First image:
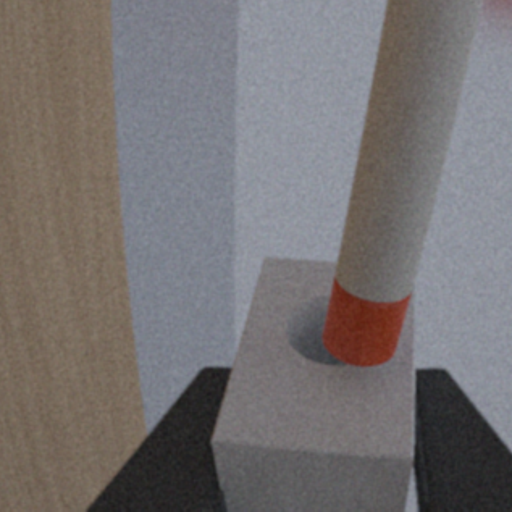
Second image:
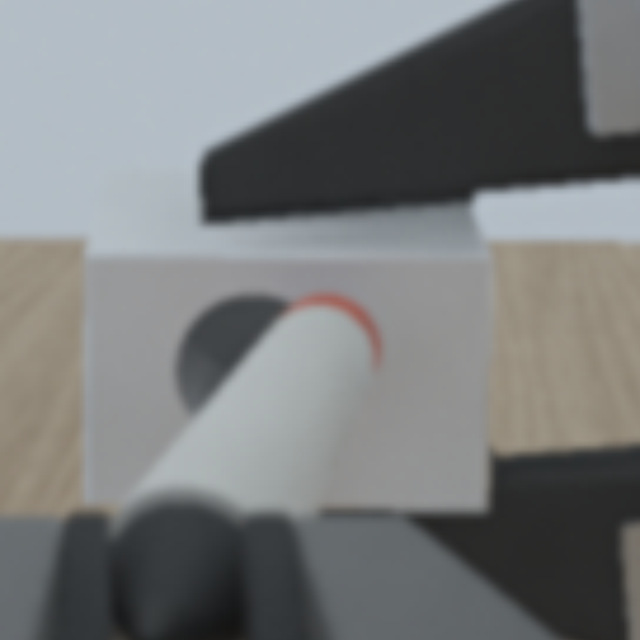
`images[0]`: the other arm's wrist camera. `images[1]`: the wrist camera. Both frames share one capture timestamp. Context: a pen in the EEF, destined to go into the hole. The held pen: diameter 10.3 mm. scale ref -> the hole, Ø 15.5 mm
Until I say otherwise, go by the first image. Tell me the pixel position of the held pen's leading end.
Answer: (358, 347)
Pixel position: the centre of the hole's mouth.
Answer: (337, 328)
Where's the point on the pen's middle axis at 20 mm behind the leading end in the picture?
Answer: (387, 223)
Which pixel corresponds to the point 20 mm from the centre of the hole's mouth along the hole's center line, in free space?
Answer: (339, 218)
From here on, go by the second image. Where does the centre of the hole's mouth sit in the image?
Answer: (254, 371)
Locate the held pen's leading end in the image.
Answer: (327, 346)
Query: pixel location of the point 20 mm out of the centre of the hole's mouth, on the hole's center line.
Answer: (255, 433)
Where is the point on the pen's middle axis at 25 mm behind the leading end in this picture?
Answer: (305, 382)
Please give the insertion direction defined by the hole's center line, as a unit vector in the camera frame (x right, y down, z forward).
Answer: [0.03, -0.13, 0.99]
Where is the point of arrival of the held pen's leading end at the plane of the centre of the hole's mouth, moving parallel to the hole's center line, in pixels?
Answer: (326, 337)
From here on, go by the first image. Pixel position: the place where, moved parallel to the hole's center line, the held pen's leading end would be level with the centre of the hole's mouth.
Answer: (357, 363)
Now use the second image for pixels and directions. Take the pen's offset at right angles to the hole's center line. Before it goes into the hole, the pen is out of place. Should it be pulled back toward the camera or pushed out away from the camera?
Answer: Pushed out
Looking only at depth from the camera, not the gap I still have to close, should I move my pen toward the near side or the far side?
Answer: Toward the far side.
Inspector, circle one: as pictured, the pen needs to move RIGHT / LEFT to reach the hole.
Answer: Left
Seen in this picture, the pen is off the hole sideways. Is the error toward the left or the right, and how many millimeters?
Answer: Toward the right, 7.3 mm
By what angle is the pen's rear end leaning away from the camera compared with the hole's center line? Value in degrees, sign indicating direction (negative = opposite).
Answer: -9
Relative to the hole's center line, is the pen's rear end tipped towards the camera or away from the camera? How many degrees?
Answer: 9 degrees towards
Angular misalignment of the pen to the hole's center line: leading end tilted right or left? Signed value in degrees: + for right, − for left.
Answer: 6
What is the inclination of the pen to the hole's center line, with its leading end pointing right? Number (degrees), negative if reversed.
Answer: 6
